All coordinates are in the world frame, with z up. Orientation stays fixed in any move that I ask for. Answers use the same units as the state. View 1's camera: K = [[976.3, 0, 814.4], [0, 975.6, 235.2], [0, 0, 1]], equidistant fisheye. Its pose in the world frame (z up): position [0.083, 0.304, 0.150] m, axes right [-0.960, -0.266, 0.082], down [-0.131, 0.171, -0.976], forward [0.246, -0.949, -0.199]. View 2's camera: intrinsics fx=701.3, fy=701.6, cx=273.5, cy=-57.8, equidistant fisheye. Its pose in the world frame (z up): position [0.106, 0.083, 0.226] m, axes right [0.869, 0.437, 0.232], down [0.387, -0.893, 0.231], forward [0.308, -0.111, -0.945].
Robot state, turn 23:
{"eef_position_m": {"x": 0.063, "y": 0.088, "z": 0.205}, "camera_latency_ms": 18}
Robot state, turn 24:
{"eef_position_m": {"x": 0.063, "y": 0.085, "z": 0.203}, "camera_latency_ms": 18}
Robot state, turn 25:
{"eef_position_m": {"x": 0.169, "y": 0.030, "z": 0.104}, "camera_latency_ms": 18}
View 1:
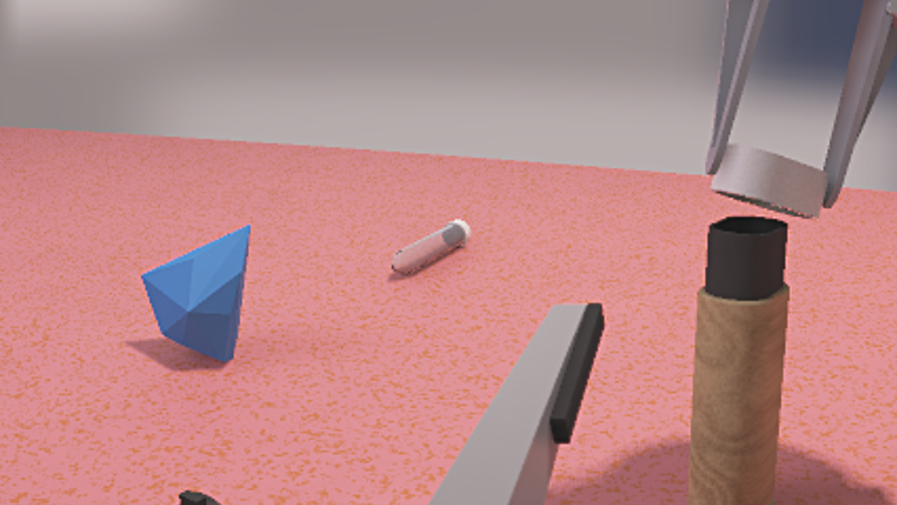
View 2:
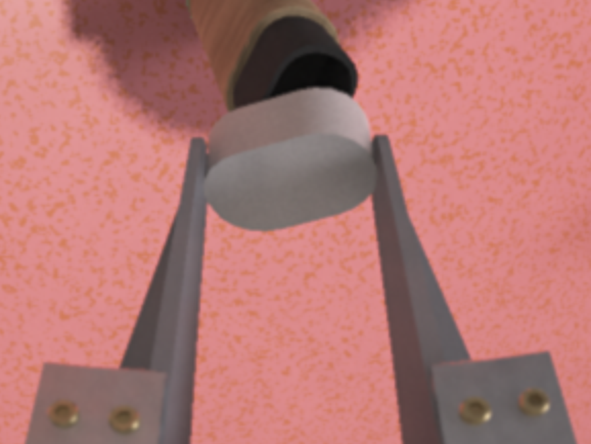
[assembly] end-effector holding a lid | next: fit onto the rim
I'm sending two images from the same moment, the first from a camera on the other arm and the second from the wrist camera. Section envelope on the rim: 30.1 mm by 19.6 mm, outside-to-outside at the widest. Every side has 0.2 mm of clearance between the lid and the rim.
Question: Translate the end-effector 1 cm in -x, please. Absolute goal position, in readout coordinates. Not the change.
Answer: {"x": 0.159, "y": 0.030, "z": 0.104}
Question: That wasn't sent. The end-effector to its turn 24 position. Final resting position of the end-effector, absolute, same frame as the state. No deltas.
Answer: {"x": 0.063, "y": 0.085, "z": 0.203}
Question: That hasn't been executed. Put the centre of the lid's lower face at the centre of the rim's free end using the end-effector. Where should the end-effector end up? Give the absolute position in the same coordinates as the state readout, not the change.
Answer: {"x": 0.171, "y": 0.036, "z": 0.099}
